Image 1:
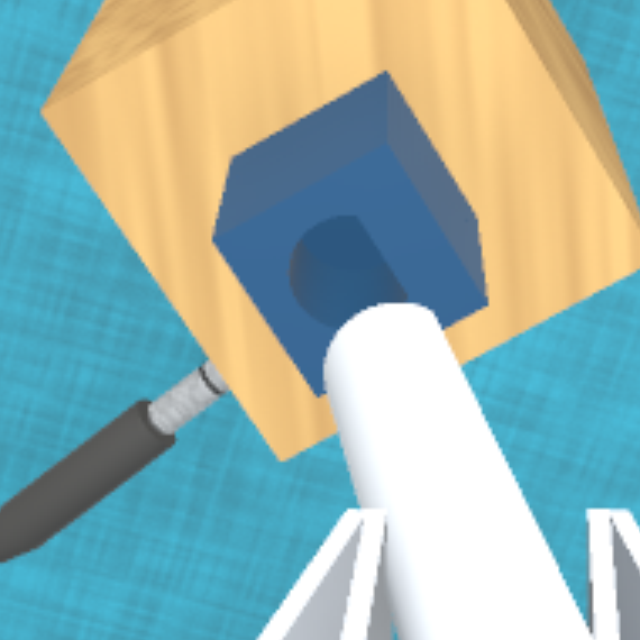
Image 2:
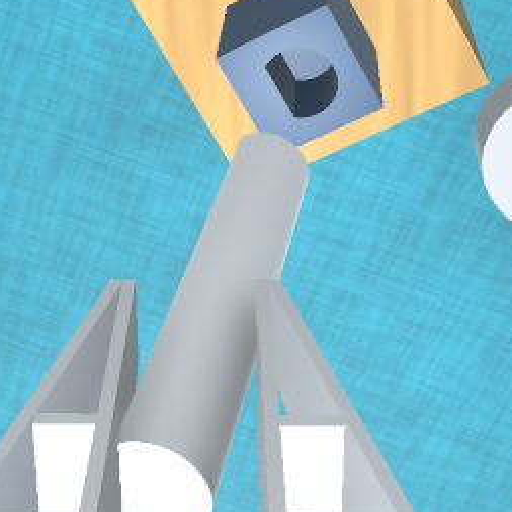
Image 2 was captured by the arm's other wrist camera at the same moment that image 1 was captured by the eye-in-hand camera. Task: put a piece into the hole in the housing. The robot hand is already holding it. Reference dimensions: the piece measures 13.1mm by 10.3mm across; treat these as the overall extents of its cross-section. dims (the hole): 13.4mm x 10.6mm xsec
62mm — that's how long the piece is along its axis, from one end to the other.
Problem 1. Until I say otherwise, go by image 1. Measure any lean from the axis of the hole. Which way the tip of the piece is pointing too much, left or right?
It points too much to the left.
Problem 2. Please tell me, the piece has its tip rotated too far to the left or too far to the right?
Too far to the left.
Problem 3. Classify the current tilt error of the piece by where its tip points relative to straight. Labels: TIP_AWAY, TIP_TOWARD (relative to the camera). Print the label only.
TIP_AWAY
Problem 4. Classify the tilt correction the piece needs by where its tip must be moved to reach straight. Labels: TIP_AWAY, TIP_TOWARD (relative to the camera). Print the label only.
TIP_TOWARD
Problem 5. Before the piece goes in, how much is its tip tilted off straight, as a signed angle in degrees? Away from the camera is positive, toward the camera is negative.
+4.2°
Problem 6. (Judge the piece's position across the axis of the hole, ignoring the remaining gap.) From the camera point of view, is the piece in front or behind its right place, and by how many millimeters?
In front, 2.2 mm
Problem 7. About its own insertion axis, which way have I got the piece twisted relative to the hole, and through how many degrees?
Clockwise, through 28.6 degrees.
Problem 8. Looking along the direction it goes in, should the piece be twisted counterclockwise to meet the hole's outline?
Yes.
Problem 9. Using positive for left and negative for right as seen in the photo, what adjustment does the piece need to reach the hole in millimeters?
+4.4 mm
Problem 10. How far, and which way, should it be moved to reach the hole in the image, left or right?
4.4 mm left
